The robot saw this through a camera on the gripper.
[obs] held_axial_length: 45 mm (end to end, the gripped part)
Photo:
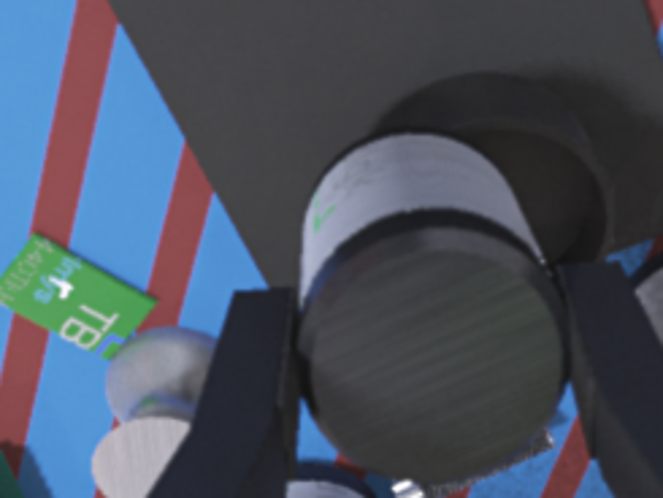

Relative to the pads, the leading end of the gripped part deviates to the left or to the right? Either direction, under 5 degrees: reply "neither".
neither

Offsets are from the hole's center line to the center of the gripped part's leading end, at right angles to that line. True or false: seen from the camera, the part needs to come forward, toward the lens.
False

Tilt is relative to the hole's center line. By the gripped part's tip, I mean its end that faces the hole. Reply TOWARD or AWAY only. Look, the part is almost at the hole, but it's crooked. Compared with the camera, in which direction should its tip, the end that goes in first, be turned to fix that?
TOWARD

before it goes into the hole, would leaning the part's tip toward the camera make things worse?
no

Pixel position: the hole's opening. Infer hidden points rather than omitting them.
[493, 230]

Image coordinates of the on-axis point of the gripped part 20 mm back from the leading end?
[420, 277]

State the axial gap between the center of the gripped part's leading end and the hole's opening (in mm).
3.2

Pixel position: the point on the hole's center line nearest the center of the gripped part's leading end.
[496, 241]

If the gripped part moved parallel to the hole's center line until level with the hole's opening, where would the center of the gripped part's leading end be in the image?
[407, 211]
